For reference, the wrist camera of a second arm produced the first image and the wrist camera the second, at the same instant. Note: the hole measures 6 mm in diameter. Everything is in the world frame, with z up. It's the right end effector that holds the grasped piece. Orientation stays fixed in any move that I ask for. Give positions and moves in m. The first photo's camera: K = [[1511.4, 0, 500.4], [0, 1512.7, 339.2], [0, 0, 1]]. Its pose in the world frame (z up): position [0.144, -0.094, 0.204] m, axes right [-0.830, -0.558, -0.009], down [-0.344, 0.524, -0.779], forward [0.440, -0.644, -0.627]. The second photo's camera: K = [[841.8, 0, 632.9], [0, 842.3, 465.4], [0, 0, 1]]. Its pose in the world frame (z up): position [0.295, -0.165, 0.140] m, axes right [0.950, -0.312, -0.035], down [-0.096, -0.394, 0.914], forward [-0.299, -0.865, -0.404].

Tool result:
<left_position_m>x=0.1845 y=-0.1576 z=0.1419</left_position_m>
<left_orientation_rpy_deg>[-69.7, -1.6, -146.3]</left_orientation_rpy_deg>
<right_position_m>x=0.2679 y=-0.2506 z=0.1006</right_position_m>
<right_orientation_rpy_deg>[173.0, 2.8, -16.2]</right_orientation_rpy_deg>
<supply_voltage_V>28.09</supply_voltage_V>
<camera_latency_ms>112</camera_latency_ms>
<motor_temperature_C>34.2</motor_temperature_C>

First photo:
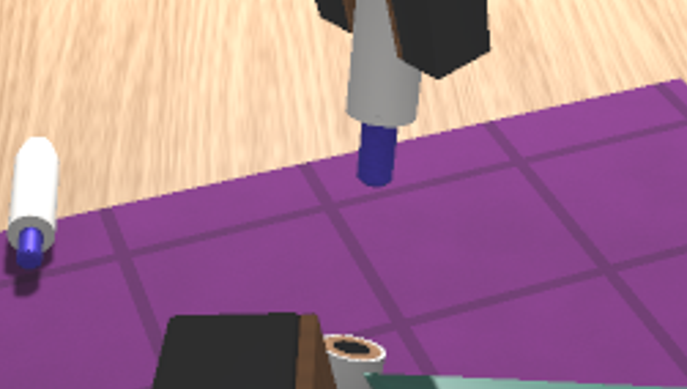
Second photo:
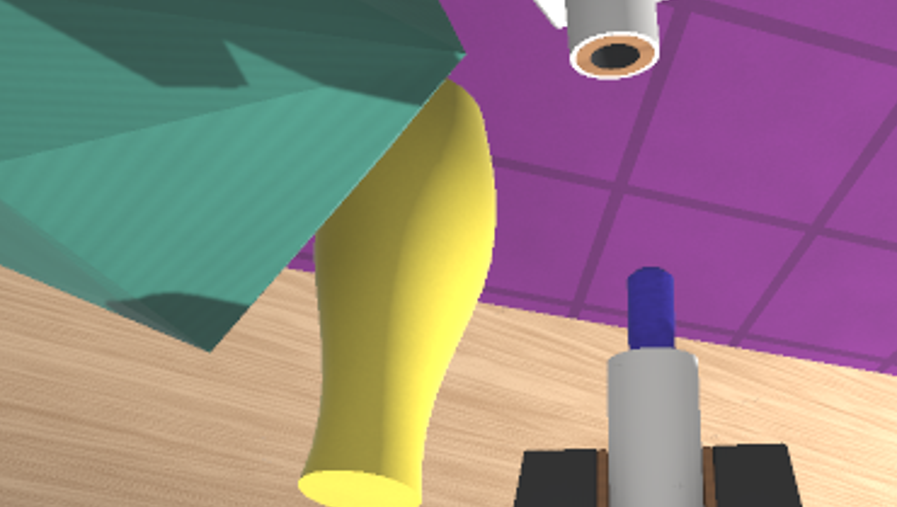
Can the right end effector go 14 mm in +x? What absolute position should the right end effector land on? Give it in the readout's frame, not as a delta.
x=0.2819 y=-0.2506 z=0.1006
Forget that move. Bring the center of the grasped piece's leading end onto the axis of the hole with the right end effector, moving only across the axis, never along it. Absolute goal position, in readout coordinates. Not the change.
x=0.2661 y=-0.2506 z=0.1006
